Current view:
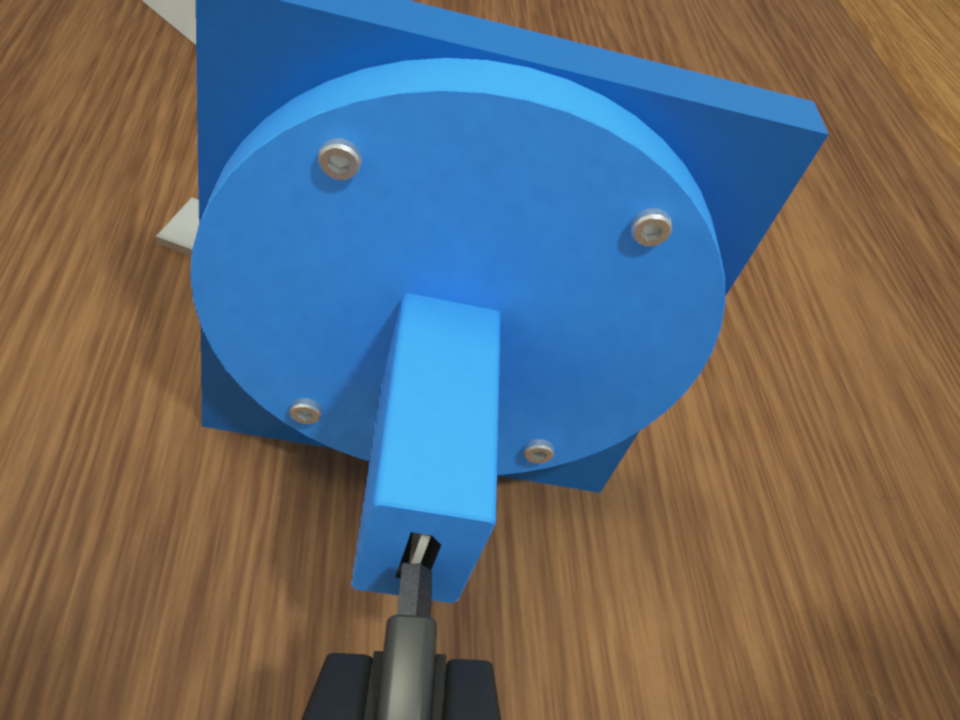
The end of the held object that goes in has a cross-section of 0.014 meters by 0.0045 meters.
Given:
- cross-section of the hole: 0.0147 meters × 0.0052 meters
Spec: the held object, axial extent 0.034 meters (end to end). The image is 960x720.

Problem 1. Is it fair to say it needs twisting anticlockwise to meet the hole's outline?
No

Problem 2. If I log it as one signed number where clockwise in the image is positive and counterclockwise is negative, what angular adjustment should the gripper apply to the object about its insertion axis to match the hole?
11°

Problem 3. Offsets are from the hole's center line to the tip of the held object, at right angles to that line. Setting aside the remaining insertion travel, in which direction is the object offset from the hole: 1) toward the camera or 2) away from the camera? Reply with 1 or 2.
2

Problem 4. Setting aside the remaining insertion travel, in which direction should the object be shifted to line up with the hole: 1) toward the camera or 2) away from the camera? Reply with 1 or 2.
1
